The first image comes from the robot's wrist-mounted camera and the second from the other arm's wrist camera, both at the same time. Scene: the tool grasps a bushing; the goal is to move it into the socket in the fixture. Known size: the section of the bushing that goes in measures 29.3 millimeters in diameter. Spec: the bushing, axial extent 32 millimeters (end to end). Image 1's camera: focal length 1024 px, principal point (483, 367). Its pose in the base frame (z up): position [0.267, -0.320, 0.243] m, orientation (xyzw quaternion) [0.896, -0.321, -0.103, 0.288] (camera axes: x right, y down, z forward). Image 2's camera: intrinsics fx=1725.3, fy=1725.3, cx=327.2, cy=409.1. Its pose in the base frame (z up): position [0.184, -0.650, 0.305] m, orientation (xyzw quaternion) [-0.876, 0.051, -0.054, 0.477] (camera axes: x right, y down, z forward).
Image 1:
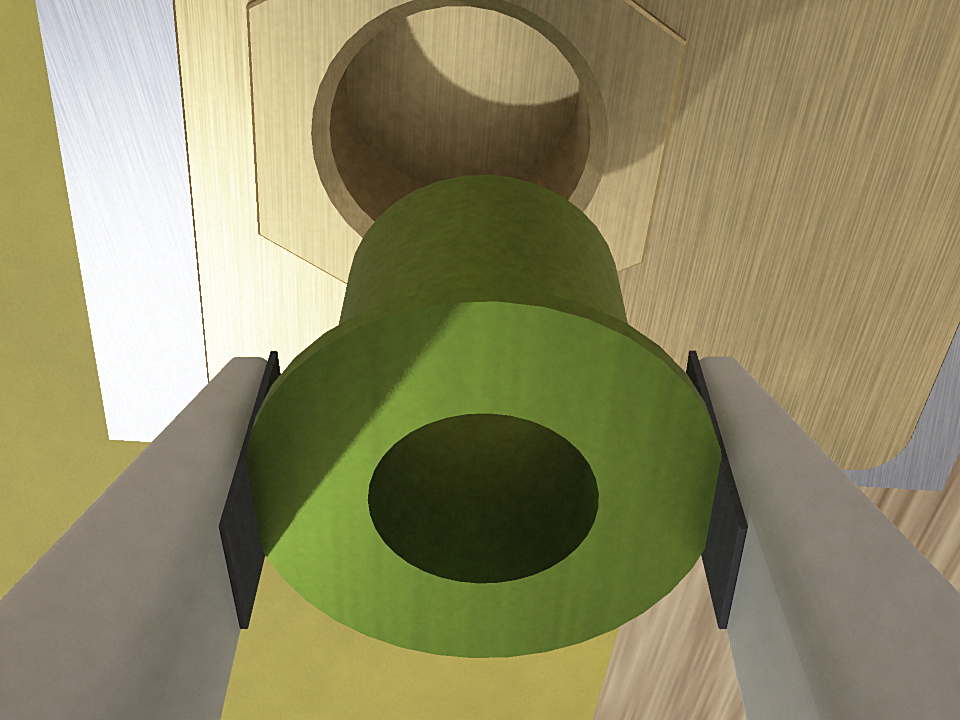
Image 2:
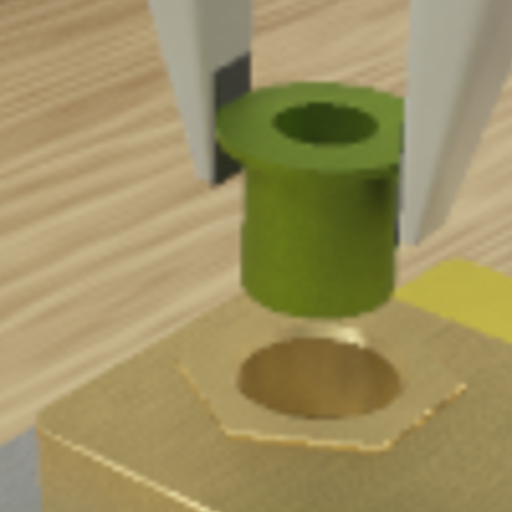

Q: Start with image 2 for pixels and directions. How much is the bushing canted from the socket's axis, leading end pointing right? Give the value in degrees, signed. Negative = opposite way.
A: 0
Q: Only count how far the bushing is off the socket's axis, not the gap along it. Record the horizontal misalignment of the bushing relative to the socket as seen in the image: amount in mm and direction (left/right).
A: 1.2 mm left
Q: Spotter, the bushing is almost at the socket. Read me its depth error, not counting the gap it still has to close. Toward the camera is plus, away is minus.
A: +7.7 mm
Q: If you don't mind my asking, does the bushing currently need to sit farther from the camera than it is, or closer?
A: farther
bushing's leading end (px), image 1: (483, 299)
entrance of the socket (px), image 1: (460, 145)
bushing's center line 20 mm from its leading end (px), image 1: (483, 414)
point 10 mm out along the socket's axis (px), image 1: (458, 180)
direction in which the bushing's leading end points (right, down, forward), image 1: [0.00, -0.58, 0.81]
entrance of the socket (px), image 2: (319, 370)
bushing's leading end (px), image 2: (318, 281)
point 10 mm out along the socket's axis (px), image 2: (321, 326)
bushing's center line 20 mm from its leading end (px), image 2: (322, 185)
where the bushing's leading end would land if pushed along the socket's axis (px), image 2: (312, 390)
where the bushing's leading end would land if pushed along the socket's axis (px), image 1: (483, 198)
